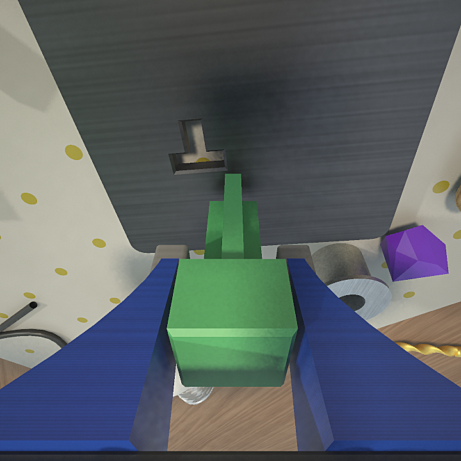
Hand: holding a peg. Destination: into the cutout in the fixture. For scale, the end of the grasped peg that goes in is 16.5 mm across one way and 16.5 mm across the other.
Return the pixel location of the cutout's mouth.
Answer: (195, 147)
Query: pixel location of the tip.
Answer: (233, 193)
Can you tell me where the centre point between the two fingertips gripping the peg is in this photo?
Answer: (233, 257)
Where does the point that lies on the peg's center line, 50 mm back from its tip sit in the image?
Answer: (232, 318)
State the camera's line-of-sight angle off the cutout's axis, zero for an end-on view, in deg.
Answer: 28.5°
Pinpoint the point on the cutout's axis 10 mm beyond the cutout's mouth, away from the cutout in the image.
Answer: (192, 163)
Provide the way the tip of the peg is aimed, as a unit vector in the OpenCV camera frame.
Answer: [0.00, -0.66, 0.75]
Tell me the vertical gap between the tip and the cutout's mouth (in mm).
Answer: 5 mm
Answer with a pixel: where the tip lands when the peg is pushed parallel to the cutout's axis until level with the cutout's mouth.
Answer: (233, 184)
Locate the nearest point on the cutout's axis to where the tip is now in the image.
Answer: (194, 155)
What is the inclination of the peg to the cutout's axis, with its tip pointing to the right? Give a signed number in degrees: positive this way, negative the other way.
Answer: 0.1
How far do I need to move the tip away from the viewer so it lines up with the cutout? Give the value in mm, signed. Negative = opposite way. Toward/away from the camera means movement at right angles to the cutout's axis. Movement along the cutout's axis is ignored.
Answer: -13
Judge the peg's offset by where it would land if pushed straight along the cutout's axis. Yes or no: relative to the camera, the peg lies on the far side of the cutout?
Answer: Yes
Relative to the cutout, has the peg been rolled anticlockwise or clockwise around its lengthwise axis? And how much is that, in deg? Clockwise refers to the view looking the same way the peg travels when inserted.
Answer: clockwise, 5.2°
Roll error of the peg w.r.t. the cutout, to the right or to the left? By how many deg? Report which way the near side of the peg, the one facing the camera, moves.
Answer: right, 5.2°
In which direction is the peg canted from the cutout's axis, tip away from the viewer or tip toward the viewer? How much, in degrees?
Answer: away, 1.9°
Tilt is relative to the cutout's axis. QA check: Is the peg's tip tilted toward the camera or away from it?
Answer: The tip is tilted 1.9° away from the camera.
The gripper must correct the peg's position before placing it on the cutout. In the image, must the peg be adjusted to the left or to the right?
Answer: To the left
